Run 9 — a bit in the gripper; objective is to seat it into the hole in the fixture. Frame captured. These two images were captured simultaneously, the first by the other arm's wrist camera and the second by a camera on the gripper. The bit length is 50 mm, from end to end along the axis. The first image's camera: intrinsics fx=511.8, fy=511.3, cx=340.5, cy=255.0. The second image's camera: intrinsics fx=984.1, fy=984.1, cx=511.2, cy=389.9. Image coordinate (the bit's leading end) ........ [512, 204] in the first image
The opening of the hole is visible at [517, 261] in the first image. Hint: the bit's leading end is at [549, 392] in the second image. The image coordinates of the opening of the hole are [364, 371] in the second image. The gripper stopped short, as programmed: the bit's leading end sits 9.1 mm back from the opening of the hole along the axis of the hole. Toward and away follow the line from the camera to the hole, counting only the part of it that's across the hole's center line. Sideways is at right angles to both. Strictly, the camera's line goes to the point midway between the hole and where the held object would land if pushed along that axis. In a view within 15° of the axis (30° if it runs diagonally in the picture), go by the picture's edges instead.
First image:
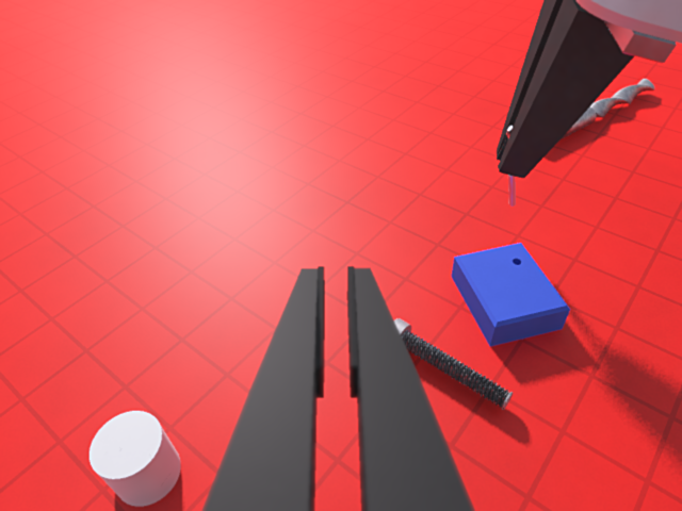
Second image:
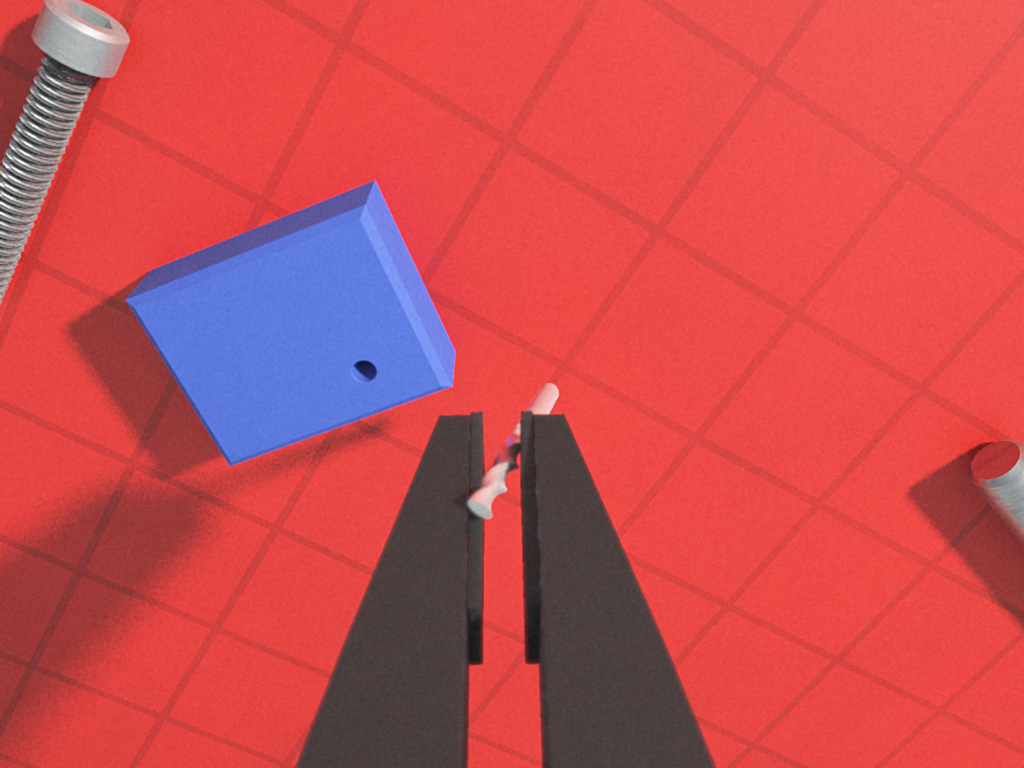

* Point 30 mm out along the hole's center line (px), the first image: [531, 211]
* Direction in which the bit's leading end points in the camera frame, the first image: [0.28, 0.55, 0.79]
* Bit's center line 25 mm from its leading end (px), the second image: [520, 440]
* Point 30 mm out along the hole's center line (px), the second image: [338, 467]
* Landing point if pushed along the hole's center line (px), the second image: [546, 366]
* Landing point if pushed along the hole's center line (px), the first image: [509, 218]
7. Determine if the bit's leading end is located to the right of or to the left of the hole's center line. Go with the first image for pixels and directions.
Left
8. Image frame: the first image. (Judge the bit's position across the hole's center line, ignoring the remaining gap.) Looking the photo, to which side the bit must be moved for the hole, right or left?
Right
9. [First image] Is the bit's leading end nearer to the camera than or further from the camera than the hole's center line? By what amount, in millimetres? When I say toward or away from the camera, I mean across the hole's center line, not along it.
29 mm further
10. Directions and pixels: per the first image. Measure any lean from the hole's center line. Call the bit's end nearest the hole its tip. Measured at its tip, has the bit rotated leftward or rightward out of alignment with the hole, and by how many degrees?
Rightward, 9.0°
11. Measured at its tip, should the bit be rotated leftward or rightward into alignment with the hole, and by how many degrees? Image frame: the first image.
Leftward, 9.0°
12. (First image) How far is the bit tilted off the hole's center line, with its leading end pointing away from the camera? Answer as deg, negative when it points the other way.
14.7
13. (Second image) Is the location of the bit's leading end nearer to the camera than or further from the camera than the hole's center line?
Nearer
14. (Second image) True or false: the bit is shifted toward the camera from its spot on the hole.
True
